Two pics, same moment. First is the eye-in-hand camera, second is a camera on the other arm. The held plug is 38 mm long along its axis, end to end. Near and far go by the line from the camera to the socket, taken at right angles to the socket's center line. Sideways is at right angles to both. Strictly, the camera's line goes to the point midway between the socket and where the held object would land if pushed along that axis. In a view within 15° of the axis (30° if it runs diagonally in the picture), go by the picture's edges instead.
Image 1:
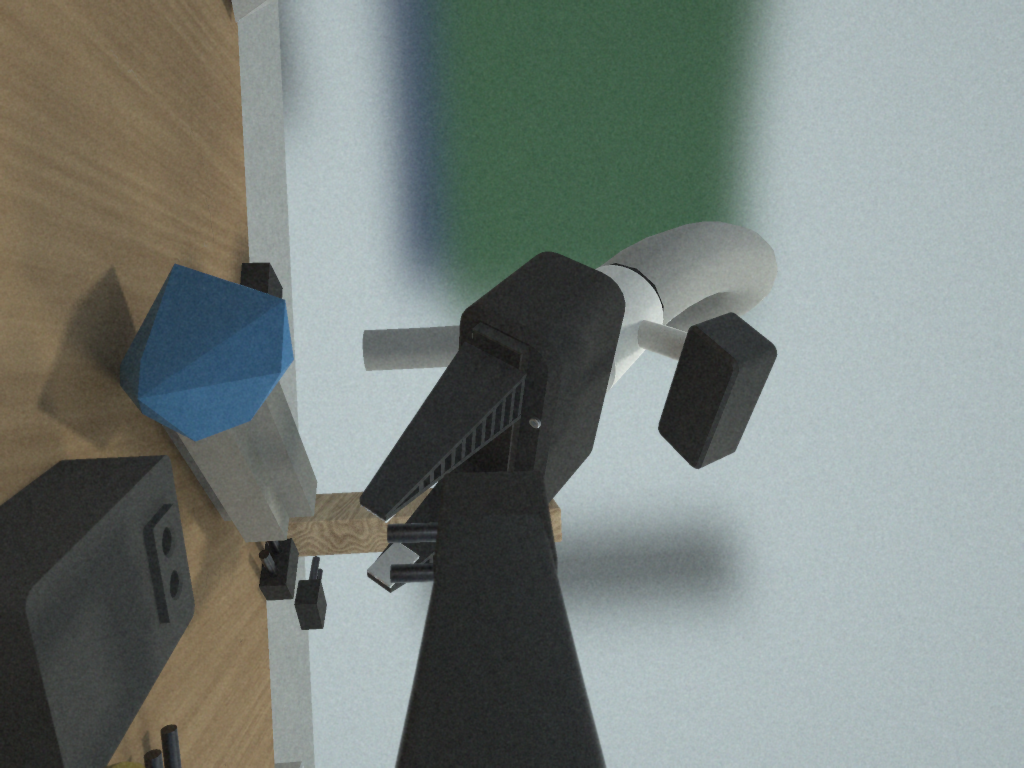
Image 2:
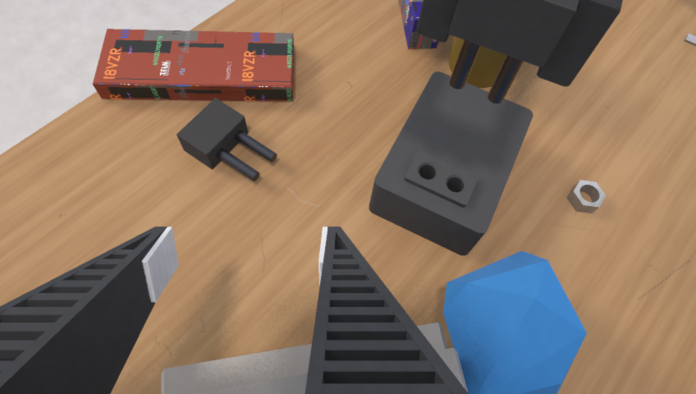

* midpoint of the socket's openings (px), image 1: (172, 562)
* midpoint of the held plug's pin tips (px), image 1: (389, 553)
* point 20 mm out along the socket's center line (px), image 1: (254, 557)
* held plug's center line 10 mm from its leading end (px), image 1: (428, 552)
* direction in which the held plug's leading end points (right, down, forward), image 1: [-1.00, 0.02, -0.03]
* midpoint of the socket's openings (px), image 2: (441, 177)
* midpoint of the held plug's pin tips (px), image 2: (476, 90)
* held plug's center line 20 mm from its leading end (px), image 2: (499, 37)
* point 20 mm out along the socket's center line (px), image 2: (454, 150)
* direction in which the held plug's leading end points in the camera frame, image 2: [-0.08, 0.48, 0.87]
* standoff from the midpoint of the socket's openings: 53.5 mm
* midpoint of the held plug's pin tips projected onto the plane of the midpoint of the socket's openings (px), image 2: (436, 178)
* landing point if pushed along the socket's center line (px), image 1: (175, 566)
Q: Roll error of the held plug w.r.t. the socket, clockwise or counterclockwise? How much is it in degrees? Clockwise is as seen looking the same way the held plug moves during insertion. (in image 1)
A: 3° counterclockwise
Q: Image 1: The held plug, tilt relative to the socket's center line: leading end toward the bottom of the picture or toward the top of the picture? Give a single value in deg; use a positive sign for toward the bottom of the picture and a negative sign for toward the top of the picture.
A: -2
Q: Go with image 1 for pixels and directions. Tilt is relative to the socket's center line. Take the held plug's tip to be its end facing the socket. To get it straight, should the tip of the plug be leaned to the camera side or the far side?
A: Lean it 2° to the camera side.
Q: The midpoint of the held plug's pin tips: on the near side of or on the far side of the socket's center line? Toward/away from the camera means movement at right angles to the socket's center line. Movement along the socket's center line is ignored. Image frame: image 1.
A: far side
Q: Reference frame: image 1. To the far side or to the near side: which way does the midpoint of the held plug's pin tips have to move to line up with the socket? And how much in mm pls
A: 2.1 mm to the near side
